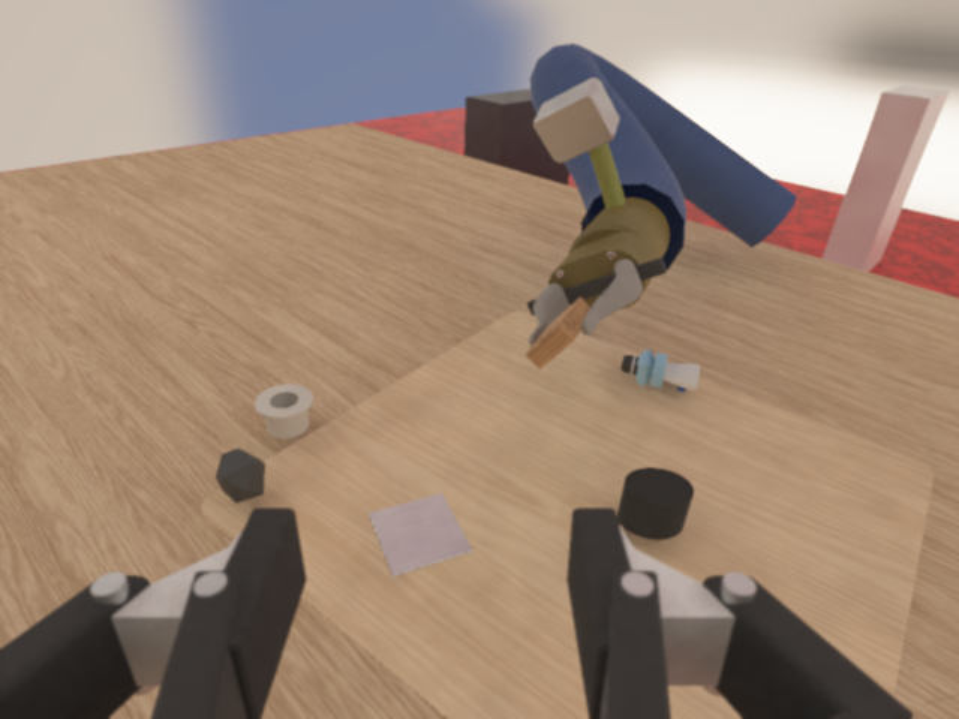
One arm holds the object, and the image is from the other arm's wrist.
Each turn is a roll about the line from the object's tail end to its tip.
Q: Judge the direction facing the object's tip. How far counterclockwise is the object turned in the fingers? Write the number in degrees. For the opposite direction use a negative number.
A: 22.7
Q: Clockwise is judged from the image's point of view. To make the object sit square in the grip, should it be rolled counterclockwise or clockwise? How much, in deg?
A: clockwise, 22.7°
